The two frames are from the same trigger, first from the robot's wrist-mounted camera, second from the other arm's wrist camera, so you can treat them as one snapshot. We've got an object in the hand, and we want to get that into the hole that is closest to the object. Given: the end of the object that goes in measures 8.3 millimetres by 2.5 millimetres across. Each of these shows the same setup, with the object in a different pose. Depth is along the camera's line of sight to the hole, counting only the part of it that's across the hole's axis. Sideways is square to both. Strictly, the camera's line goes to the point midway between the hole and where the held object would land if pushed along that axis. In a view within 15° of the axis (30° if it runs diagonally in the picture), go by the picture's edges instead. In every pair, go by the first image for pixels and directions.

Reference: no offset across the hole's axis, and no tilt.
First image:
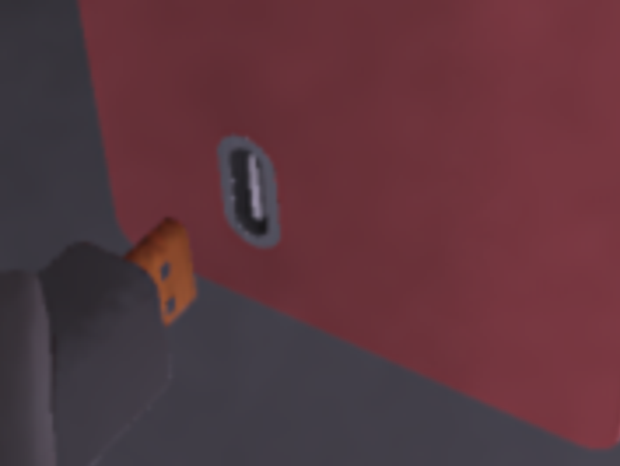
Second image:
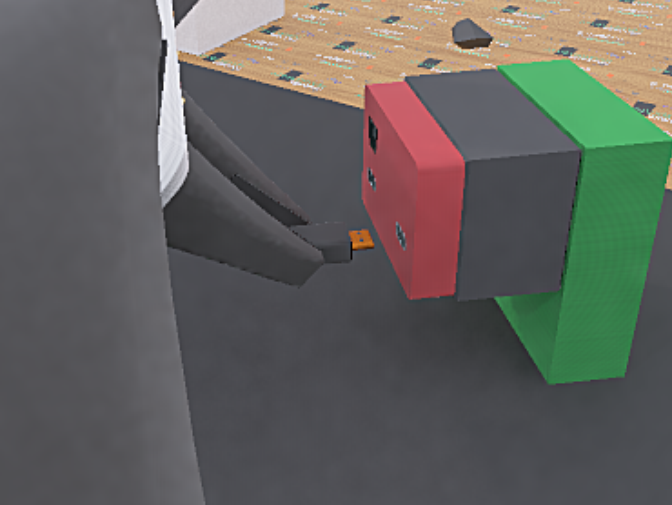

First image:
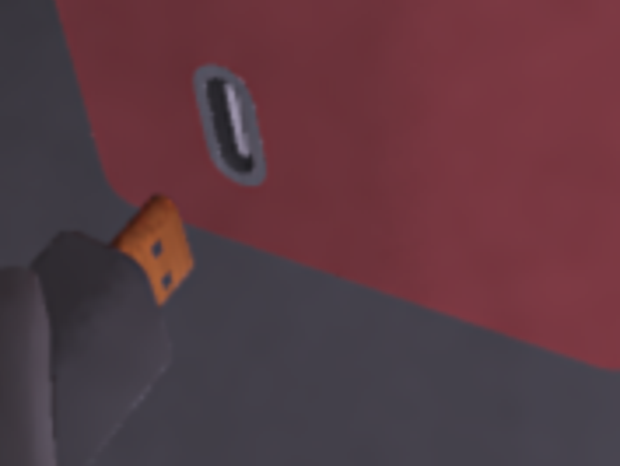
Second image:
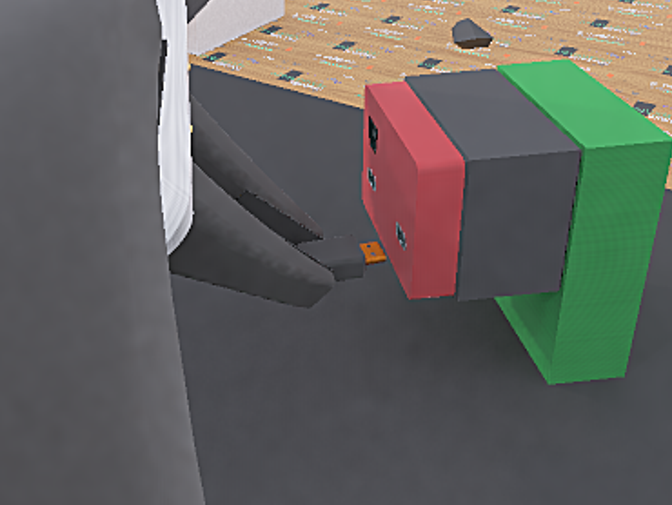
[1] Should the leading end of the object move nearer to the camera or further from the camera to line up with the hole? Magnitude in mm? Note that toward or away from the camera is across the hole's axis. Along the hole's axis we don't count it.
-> Nearer, 5 mm

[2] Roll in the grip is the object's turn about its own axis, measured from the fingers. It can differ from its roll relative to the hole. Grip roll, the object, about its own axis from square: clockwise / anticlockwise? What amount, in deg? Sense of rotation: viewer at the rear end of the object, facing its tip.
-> 0°

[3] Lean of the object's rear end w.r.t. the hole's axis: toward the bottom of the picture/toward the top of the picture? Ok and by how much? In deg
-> Down, 4°

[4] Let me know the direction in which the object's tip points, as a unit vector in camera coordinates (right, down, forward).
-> [0.63, -0.63, 0.46]

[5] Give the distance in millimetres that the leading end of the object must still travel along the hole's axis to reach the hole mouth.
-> 7 mm
